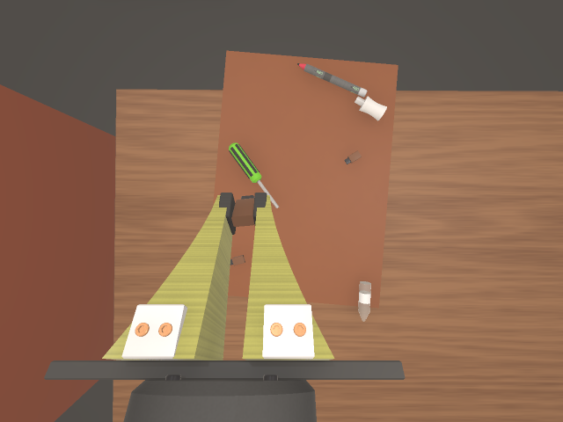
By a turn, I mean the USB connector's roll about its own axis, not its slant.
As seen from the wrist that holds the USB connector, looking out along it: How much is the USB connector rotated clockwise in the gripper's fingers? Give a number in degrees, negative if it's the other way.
-6
